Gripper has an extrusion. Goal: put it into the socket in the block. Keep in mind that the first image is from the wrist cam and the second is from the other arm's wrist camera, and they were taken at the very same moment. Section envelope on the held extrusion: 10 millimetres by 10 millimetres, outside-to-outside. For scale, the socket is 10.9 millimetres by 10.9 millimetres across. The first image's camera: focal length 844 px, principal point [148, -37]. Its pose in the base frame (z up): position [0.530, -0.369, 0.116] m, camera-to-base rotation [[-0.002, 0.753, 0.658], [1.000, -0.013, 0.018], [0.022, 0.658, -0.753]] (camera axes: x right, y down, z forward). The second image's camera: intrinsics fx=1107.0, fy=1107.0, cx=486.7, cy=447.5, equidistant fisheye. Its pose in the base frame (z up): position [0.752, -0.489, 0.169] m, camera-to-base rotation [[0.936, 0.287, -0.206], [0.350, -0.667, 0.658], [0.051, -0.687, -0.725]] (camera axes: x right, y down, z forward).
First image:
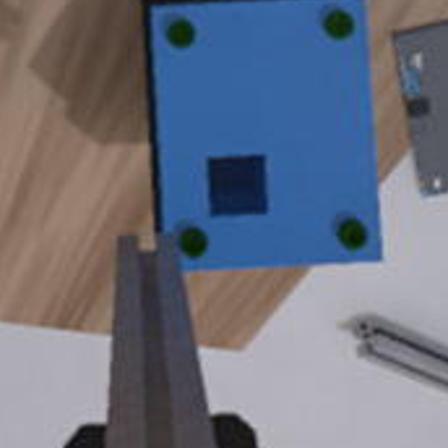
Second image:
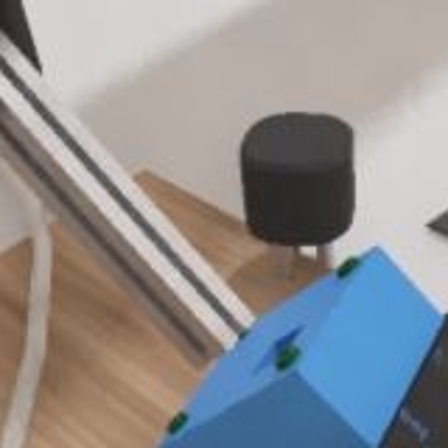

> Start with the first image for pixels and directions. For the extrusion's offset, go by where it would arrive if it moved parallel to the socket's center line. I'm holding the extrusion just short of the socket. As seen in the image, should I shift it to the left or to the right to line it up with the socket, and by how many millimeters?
To the right, 16 mm
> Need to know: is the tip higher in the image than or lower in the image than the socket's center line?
Lower
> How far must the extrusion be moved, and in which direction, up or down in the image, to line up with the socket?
11 mm up
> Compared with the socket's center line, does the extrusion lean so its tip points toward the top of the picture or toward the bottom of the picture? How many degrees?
0°
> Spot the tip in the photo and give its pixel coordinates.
[148, 263]
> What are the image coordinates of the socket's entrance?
[237, 185]
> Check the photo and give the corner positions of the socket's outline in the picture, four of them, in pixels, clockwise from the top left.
[206, 157], [265, 154], [268, 214], [209, 217]
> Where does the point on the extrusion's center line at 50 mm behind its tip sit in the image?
[157, 401]
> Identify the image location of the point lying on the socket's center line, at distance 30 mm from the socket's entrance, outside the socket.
[253, 229]
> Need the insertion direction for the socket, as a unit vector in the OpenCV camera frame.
[0.02, 0.04, 1.00]
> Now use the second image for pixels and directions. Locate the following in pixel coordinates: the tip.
[226, 345]
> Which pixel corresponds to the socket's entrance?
[277, 350]
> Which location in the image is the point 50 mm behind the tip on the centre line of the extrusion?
[37, 135]
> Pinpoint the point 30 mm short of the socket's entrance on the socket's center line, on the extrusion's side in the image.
[171, 240]
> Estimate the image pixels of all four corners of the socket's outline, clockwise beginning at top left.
[272, 342], [306, 322], [282, 358], [249, 377]
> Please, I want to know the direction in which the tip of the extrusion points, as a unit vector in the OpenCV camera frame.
[0.61, 0.70, 0.38]
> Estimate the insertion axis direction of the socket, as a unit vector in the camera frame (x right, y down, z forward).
[0.62, 0.67, 0.41]
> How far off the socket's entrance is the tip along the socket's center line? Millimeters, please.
12 mm
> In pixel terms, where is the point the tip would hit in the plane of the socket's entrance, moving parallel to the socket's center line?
[270, 389]
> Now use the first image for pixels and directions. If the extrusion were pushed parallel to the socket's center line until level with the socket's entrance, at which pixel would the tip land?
[149, 243]
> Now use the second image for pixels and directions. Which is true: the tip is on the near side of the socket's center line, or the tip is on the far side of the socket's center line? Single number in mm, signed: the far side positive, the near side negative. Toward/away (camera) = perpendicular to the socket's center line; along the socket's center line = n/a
-19
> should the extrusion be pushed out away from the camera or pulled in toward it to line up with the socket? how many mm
pushed out away from the camera, 19 mm
